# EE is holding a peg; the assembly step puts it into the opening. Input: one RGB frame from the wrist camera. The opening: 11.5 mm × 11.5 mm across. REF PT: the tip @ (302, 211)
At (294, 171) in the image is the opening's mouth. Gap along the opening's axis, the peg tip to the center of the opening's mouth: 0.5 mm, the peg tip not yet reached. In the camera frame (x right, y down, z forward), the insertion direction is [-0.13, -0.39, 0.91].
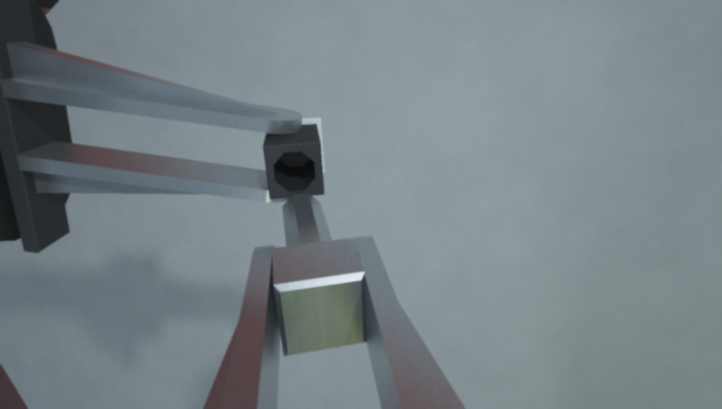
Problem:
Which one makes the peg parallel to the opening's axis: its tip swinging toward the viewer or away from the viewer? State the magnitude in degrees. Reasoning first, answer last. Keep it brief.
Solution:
If it were straight, the peg would be seen about 24° from end-on
It's seen about 25° from end-on
Its rear end leans 25 - 24 = 1° away from the viewer, so its tip points toward the viewer
Final answer: 1 deg away

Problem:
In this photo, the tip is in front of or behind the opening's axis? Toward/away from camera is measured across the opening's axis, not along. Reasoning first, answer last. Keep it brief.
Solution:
Tip at (302, 211), opening at (294, 171)
Gap along the axis ≈ 0.5 mm
Pushed straight in, it lands at (302, 210)
Its miss has a component of 39.2 px away from the viewer
Scale that way ≈ 3.25 px/mm
Offset = 39.2 / 3.25 = 12.1 mm
Final answer: Behind

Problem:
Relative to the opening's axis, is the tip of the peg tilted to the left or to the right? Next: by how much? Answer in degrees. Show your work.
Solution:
Tip at (302, 211)
30 mm back along its center line: (313, 265)
If it were straight, that would be at (304, 264)
The difference has a component of 8.8 px to the right
At about 4.41 px/mm, that's 8.8 / 4.41 = 2.0 mm
Its rear end leans asin(2.0 / 30) = 4° that way, so its tip points to the left
Final answer: 4 deg left

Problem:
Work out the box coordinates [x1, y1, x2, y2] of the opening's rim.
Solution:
[273, 151, 315, 191]

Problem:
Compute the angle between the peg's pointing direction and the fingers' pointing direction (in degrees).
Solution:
4

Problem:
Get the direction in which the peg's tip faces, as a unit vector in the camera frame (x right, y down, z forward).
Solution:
[-0.19, -0.39, 0.90]

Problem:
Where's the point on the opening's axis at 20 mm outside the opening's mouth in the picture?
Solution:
(294, 198)
